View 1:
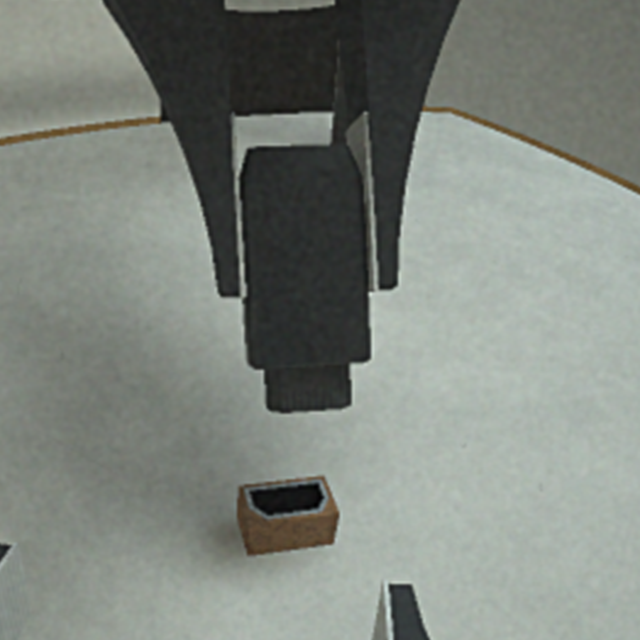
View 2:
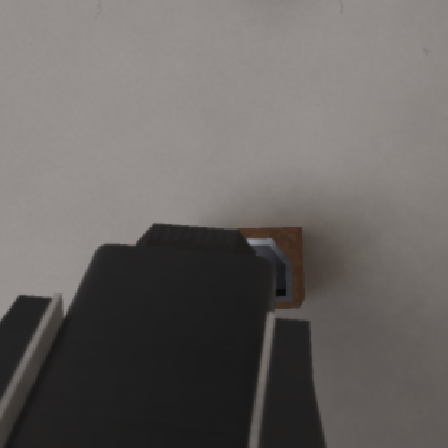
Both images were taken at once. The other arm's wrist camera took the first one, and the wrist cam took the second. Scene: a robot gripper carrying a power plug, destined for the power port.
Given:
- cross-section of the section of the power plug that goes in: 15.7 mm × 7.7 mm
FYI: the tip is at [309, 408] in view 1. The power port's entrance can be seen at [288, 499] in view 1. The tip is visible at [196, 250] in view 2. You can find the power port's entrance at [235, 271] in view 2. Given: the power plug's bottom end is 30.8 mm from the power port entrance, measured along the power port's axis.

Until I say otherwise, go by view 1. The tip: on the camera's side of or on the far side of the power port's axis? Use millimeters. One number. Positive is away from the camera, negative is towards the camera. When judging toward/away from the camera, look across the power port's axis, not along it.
-6.2

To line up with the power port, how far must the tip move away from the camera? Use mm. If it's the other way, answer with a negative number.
6.2

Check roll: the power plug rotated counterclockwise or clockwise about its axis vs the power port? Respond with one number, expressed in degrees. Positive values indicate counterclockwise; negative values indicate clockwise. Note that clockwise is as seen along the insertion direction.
-8

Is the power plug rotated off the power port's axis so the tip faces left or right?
Right

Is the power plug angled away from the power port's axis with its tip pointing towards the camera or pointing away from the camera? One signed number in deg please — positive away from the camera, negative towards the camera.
-26

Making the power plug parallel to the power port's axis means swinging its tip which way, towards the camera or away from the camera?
Away

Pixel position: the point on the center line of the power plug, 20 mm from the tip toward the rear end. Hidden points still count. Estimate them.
[304, 300]

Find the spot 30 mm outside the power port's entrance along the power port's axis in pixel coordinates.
[300, 391]

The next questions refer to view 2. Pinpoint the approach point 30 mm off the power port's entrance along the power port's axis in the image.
[198, 299]

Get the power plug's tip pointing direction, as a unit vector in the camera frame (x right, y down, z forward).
[0.10, -0.42, 0.90]

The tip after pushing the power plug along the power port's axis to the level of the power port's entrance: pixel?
[234, 231]

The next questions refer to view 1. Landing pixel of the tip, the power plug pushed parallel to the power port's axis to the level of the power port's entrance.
[295, 520]
